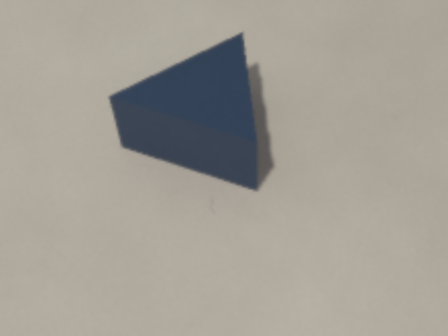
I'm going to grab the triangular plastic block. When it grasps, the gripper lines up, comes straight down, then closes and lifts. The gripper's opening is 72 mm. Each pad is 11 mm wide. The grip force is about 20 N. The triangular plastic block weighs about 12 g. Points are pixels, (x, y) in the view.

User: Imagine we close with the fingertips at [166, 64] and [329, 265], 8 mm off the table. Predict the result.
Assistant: It's held firmly, and lifts cleanly.
